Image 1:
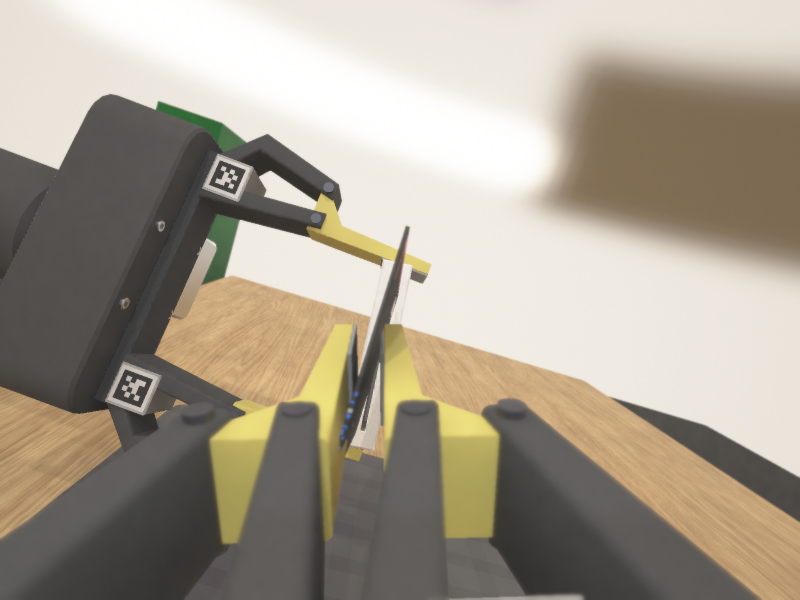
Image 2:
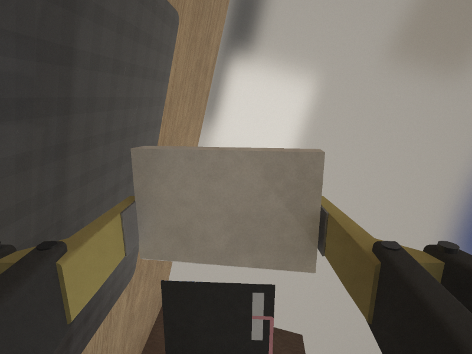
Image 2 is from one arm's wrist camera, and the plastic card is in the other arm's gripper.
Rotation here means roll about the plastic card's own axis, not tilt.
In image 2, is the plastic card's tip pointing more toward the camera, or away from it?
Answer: toward
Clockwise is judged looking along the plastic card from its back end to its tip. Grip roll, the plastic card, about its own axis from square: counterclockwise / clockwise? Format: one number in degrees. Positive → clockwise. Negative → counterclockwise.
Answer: 18
